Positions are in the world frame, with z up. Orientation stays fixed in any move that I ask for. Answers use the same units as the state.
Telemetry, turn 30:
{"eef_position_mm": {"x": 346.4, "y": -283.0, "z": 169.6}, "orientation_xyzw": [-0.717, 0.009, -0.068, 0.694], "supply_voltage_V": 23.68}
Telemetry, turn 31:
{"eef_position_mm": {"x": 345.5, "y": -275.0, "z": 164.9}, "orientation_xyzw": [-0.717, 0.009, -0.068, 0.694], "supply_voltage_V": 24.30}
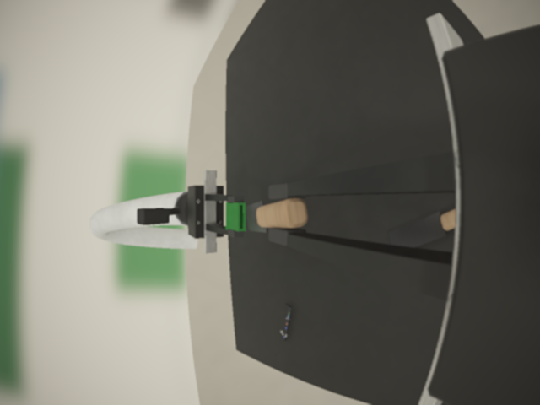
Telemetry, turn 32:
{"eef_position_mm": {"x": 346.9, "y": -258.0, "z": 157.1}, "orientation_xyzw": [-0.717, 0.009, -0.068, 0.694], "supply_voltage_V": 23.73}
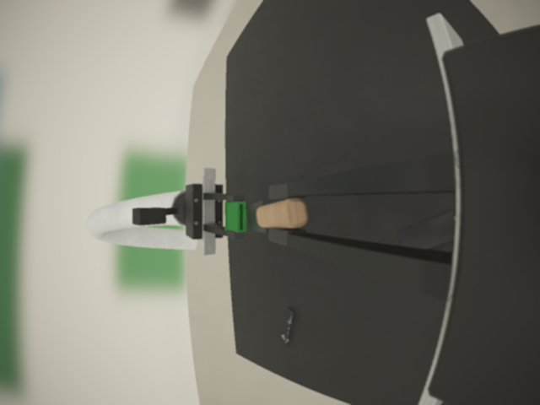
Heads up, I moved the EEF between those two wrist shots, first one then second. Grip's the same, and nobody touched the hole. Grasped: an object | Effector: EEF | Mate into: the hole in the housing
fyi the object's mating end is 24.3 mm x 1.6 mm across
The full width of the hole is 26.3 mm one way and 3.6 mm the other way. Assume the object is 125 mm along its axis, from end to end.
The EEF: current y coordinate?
-258.0 mm
